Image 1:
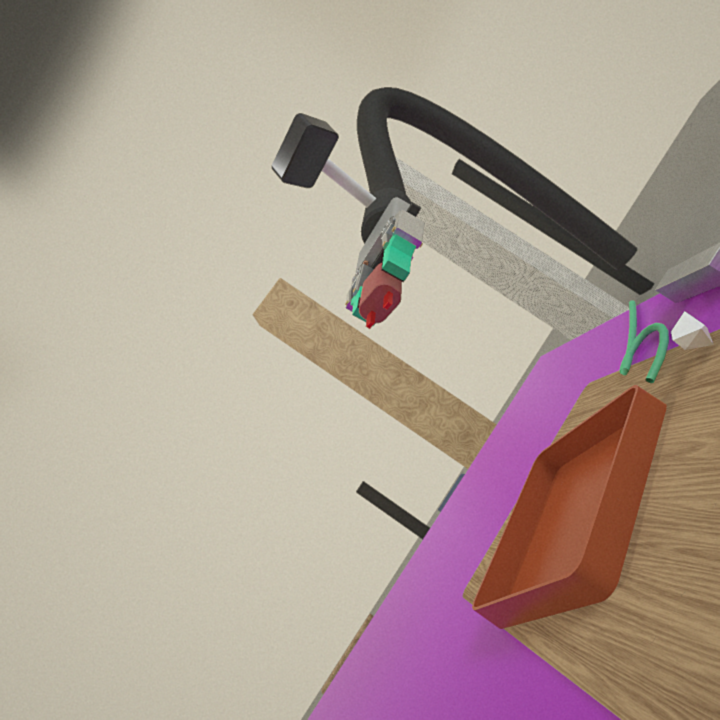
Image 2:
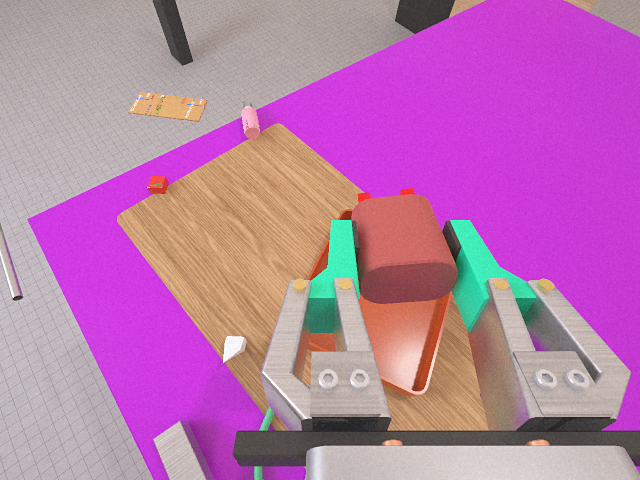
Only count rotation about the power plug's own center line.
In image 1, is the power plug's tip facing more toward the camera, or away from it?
Toward

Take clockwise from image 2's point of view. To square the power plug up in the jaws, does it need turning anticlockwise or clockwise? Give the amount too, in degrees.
7° clockwise

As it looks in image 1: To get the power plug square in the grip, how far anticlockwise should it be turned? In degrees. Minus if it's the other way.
7

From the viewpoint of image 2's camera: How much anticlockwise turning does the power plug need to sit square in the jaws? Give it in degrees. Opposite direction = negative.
-7
